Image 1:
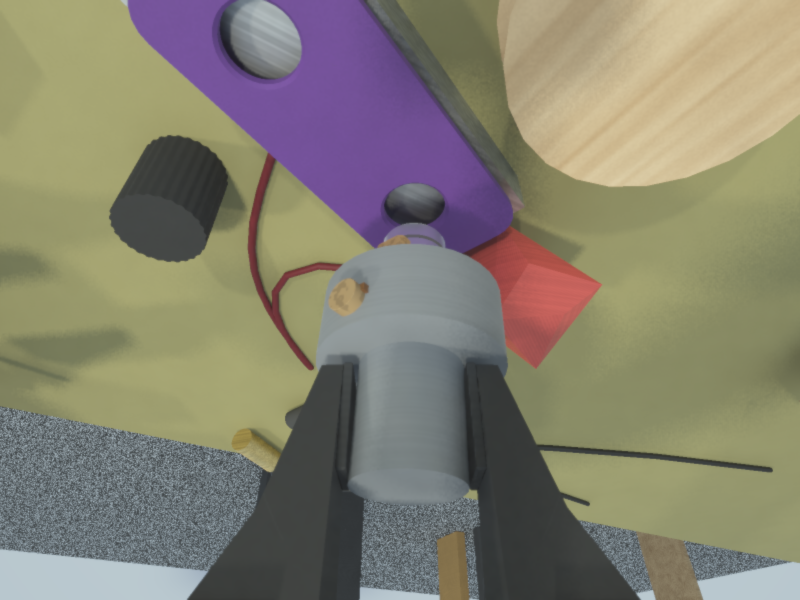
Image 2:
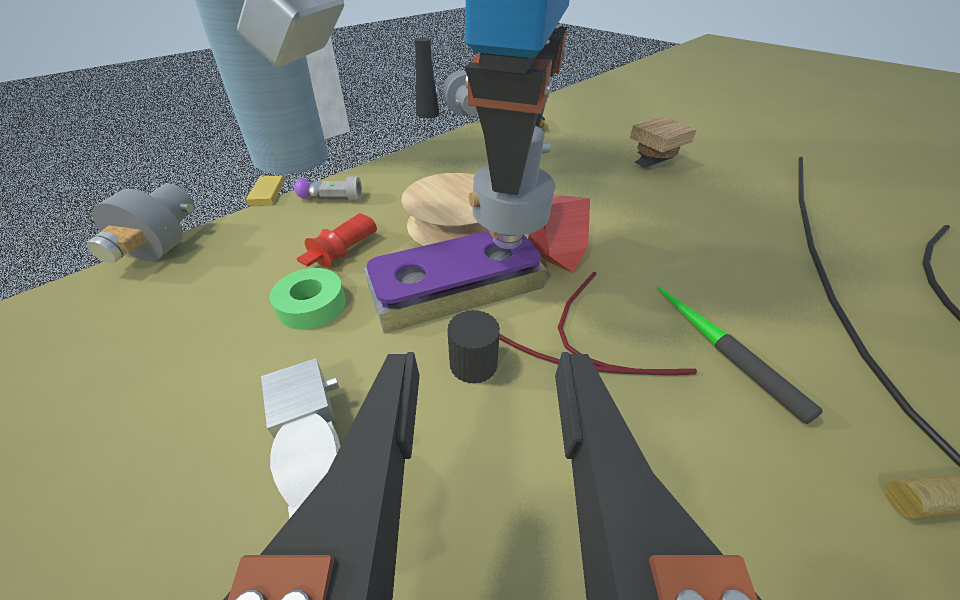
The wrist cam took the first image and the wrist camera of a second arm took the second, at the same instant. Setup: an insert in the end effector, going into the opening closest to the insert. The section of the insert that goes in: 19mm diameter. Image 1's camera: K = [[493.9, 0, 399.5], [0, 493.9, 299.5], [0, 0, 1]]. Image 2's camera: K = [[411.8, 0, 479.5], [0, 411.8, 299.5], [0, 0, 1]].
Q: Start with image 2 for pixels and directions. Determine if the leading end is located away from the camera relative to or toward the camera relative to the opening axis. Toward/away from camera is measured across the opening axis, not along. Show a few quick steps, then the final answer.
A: Image 2: leading end at [507, 240], opening at [499, 250]
Image 1: leading end at [414, 244], opening at [414, 210]
Let g be the gap along the axis, d the offset away from image 2's camera, and s the offset to the right in image 2
s ≈ 5.2 mm
In image 2 it looks 6.9 mm out along the axis: 0.8 g + 0.59 d - 0.01 s = 6.9
In image 1 it looks -0.5 mm across the axis (right is positive): 0.99 d + 0.13 s = -0.5
Solving: g = 9.6 mm, d = -1.2 mm
Answer: Toward
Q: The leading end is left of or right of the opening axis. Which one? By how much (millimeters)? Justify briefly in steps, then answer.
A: Leading end at [507, 240], opening at [499, 250]
Gap along the axis ≈ 9.5 mm
Pushed straight in, it lands at [506, 252]
Its miss has a component of 7.6 px right
Scale that way ≈ 1.47 px/mm
Offset = 7.6 / 1.47 = 5.2 mm
Answer: Right, 5.2 mm
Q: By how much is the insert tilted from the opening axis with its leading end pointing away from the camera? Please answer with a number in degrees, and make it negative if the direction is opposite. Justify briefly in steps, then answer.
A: Leading end at [507, 240]
30 mm back along its center line: [511, 201]
If it were straight, that would be at [510, 200]
The difference has a component of 1.1 px toward the camera
At about 0.83 px/mm, that's 1.1 / 0.83 = 1.3 mm
Its tail end leans asin(1.3 / 30) = 2° that way, so its leading end points away from the camera
Answer: 2
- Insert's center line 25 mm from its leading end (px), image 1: [412, 310]
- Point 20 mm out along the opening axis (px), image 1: [416, 256]
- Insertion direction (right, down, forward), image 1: [0.00, -0.77, 0.64]
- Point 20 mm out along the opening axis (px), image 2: [500, 225]
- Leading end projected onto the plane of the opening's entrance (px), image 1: [413, 223]
